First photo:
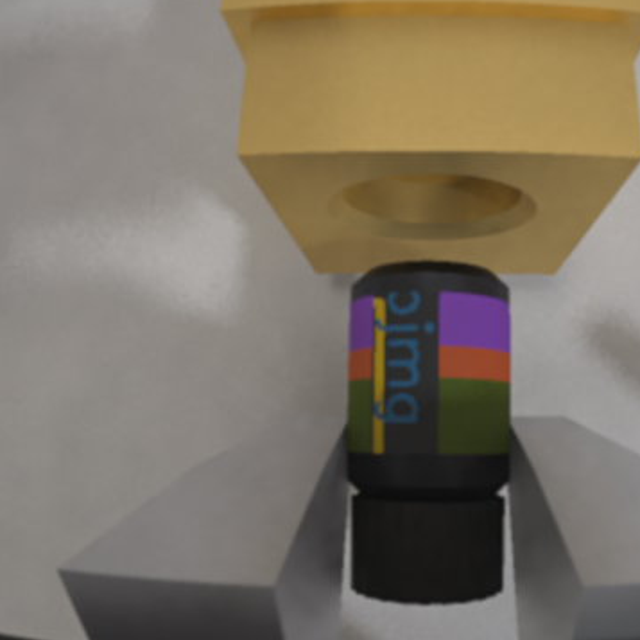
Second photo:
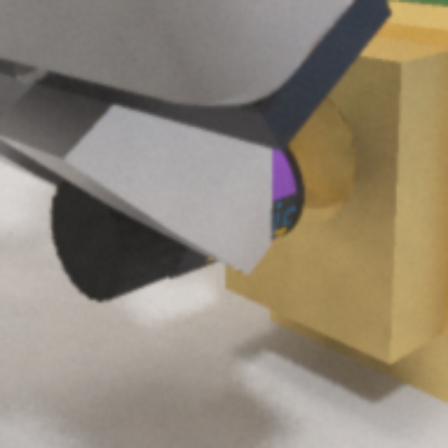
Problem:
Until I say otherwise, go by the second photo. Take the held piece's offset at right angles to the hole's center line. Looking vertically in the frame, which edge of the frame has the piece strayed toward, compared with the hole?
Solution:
The bottom edge

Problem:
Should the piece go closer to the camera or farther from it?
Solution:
Closer

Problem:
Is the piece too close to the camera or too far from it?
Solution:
Too far
